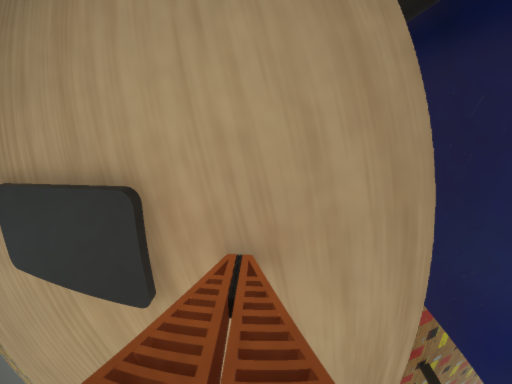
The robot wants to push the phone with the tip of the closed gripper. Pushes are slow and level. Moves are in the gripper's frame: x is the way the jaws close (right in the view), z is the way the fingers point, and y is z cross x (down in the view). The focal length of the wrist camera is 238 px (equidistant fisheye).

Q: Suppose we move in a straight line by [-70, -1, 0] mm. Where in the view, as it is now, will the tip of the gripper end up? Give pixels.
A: [124, 252]

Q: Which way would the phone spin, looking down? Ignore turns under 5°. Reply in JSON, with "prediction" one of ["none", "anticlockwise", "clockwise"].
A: {"prediction": "none"}
